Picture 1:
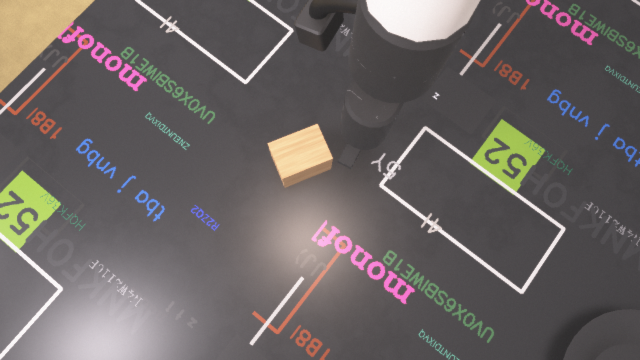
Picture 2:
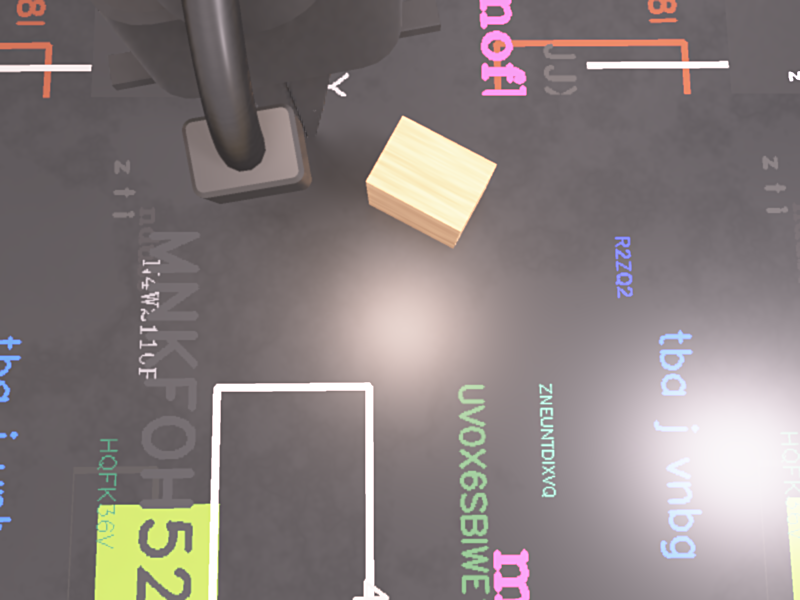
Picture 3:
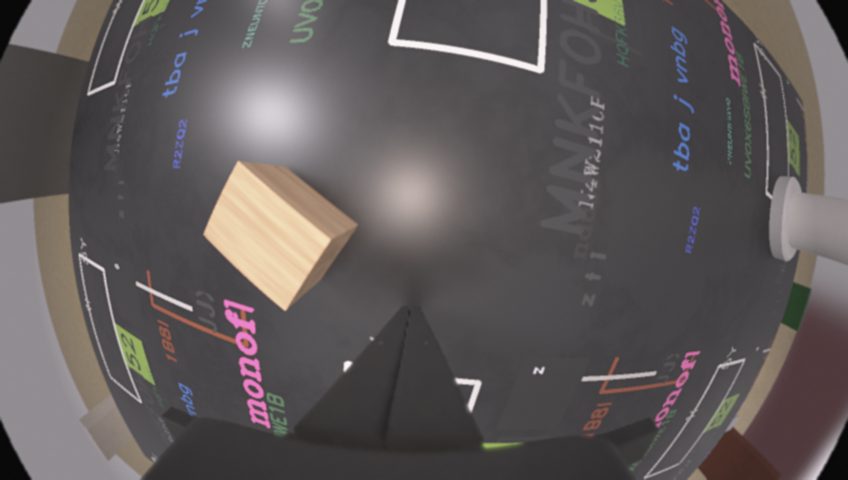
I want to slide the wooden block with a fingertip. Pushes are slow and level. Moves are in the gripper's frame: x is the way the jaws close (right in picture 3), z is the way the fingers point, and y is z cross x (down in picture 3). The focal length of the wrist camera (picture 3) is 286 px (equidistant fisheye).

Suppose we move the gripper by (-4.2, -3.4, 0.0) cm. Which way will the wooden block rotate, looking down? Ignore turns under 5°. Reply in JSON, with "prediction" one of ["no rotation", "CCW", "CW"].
{"prediction": "no rotation"}
